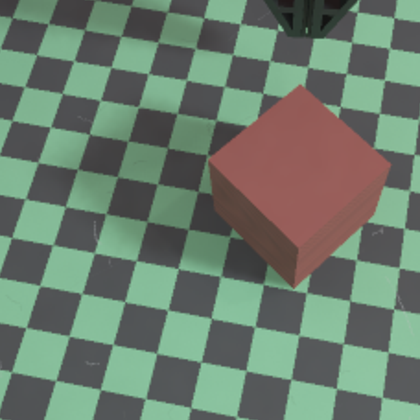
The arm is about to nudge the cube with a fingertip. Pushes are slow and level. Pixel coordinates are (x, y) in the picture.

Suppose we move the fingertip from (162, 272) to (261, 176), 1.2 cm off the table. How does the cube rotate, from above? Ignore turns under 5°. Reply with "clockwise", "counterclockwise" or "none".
clockwise
